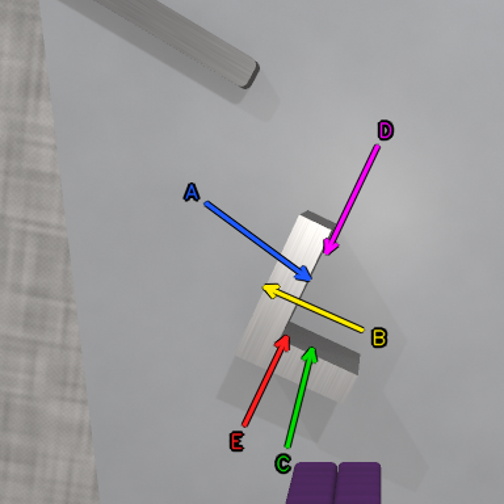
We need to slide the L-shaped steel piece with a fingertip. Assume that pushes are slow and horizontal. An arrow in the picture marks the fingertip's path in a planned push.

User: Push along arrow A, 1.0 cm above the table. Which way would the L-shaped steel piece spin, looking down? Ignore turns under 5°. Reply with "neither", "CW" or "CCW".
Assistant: CW
